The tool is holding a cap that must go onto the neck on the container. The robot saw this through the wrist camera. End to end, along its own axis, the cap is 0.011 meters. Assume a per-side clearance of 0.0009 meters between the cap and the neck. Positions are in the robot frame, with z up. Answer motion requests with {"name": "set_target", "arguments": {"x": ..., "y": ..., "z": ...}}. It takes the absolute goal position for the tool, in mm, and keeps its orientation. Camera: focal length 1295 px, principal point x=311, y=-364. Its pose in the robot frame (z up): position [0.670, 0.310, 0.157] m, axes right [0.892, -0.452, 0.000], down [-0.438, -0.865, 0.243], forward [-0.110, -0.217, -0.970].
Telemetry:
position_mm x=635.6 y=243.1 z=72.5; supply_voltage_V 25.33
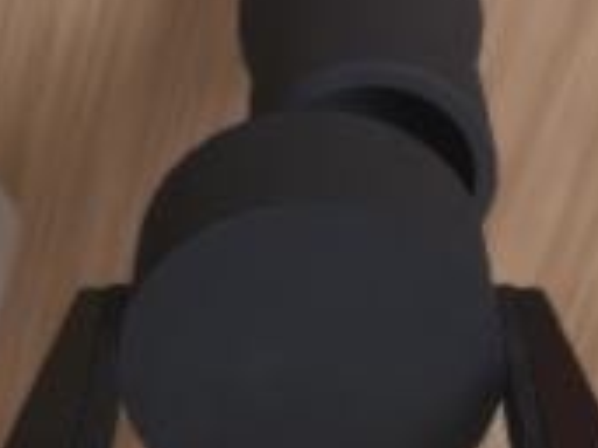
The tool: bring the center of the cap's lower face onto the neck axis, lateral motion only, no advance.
{"name": "set_target", "arguments": {"x": 641.0, "y": 242.3, "z": 72.5}}
